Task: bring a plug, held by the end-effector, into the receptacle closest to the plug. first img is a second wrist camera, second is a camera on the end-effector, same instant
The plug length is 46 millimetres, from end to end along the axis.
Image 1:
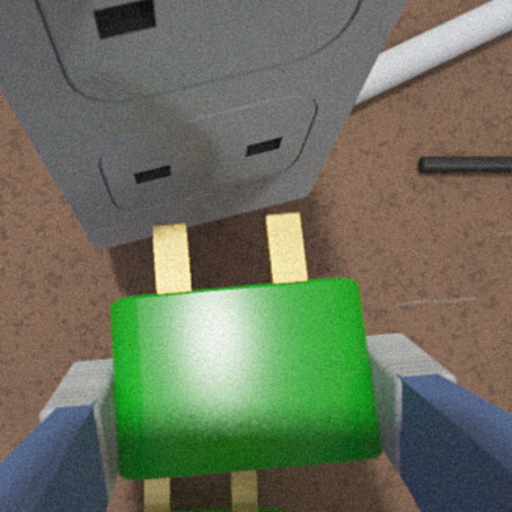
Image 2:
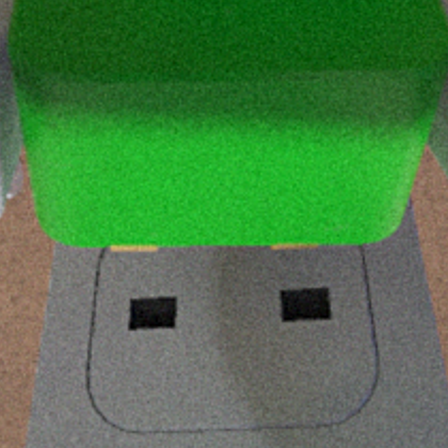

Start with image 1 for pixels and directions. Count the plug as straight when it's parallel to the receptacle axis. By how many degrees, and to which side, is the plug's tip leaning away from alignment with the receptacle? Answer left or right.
11 degrees, right
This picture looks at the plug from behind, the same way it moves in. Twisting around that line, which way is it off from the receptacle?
Counterclockwise.
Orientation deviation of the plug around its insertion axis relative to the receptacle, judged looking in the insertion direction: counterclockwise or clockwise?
counterclockwise
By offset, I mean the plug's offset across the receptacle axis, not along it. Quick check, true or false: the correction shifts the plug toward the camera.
True
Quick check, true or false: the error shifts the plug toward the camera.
False
